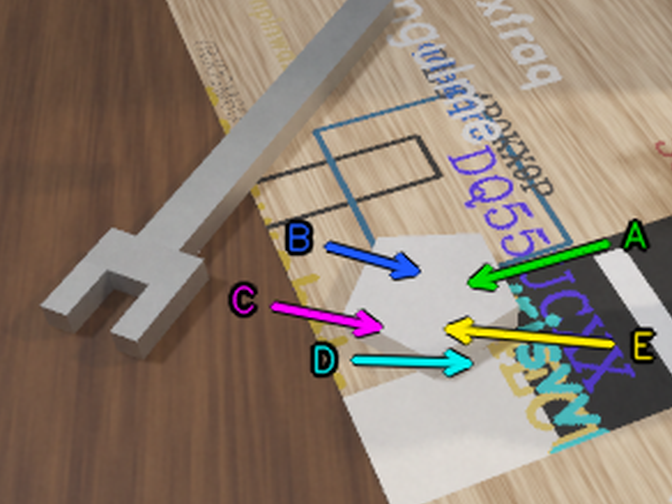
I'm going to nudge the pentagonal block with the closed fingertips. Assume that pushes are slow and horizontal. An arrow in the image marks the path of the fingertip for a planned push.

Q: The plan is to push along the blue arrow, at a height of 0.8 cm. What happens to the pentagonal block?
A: It slides, and turns clockwise by about 20° (seen from above).
